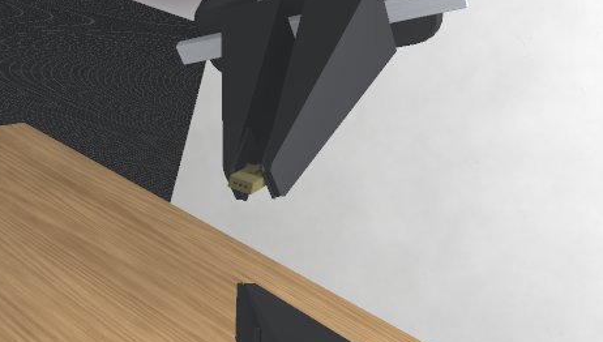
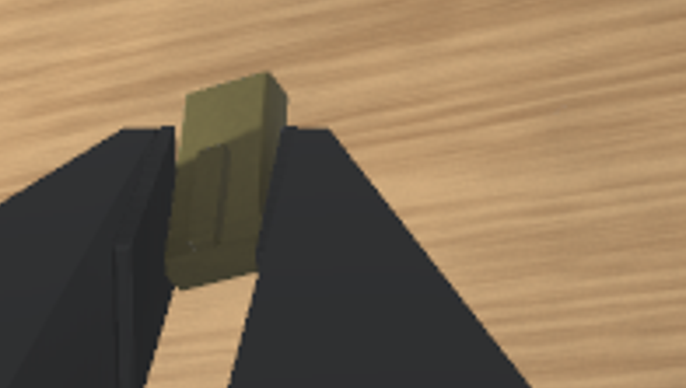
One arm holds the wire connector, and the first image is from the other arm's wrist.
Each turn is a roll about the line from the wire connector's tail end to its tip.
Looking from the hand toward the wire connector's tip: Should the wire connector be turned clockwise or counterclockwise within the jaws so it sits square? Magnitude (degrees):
Clockwise, 23.7 deg
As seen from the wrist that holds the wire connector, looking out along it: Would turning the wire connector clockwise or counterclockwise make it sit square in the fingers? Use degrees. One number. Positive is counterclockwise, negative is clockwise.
-23.7
